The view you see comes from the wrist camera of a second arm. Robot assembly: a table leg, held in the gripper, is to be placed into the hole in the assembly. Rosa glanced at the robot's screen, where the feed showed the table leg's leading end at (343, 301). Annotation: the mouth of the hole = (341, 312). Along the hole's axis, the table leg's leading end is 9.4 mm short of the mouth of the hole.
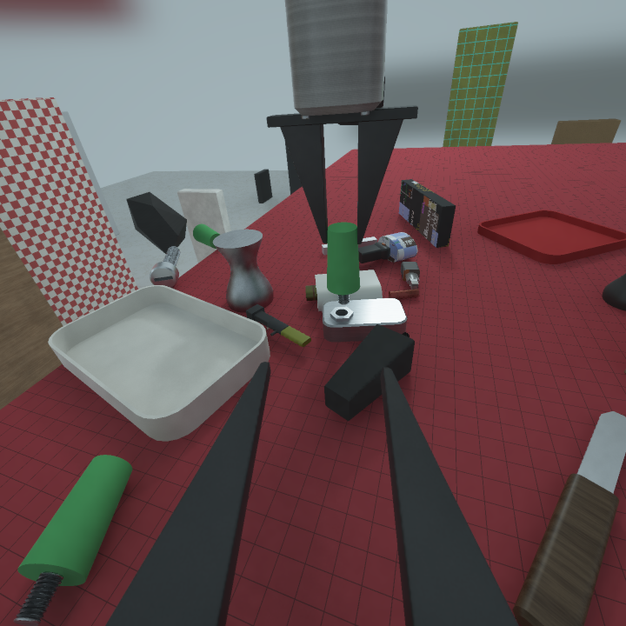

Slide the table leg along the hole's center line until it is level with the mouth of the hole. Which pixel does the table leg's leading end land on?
(343, 310)

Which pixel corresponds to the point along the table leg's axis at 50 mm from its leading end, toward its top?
(342, 248)

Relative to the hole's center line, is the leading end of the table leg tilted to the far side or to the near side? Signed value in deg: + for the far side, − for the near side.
0

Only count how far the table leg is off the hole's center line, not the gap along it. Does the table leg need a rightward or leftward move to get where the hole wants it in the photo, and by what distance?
Leftward, 2.0 mm

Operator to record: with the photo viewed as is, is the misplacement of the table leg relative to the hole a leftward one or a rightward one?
Rightward

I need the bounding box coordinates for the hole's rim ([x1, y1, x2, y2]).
[335, 309, 348, 316]

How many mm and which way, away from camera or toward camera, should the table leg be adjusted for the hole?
2.6 mm toward the camera.

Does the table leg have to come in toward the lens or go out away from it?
in

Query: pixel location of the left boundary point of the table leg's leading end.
(338, 302)
